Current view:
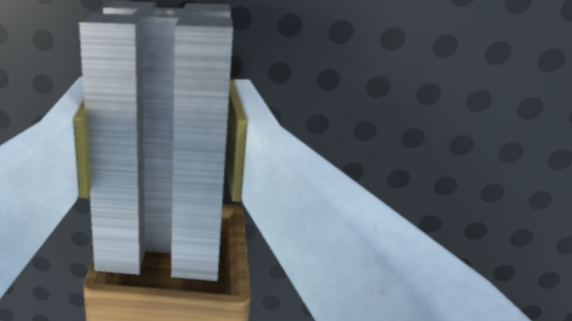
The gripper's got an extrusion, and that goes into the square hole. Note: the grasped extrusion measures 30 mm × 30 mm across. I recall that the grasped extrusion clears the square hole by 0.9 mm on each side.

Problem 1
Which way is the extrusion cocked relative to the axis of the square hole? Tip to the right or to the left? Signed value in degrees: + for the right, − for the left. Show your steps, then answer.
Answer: Tip at (162, 236)
50 mm back along its center line: (163, 60)
If it were straight, that would be at (163, 60)
The difference has a component of 0.0 px to the right
At about 4.27 px/mm, that's 0.0 / 4.27 = 0.0 mm
Its rear end leans asin(0.0 / 50) = 0° that way
Answer: 0

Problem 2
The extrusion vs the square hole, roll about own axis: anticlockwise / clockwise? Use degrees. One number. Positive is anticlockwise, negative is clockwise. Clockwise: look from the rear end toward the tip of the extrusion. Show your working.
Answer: Across its tip, its midline runs from (109, 232) to (217, 240)
Matched to the square hole, that would run from (109, 232) to (217, 240)
So it's rolled about 0°
Answer: 0

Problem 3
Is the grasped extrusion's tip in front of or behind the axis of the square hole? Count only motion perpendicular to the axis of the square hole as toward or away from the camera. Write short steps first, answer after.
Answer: Tip at (162, 236), square hole at (173, 241)
Gap along the axis ≈ 3.0 mm
Pushed straight in, it lands at (162, 245)
Its miss has a component of 3.5 px toward the viewer
Scale that way ≈ 2.37 px/mm
Offset = 3.5 / 2.37 = 1.5 mm
Answer: in front

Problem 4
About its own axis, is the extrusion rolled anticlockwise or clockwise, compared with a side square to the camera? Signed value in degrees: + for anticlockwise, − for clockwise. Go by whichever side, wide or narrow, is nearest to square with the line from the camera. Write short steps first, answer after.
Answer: Across its tip, its midline runs from (109, 232) to (217, 240)
Square to the camera, that would run from (108, 236) to (217, 236)
So it's rolled about 7° clockwise
Answer: -7

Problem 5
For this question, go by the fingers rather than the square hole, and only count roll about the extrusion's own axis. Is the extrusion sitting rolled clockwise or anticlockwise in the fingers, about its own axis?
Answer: clockwise

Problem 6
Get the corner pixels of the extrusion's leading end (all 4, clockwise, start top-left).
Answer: (120, 201), (217, 208), (217, 280), (94, 270)
